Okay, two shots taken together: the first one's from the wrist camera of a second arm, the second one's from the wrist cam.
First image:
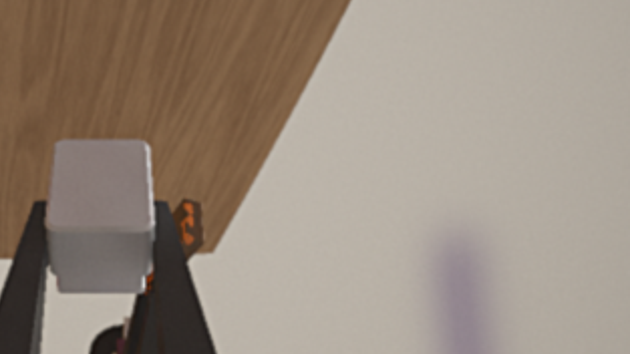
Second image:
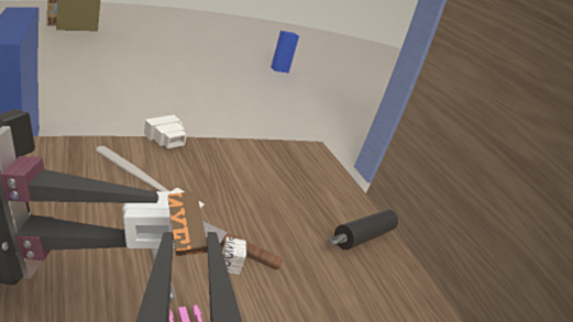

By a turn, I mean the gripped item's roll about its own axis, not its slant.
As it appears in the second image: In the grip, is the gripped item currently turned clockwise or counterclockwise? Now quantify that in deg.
Clockwise, 1.7 deg
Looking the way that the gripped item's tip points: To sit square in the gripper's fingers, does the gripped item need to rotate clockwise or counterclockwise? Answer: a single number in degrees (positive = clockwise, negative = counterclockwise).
-1.7
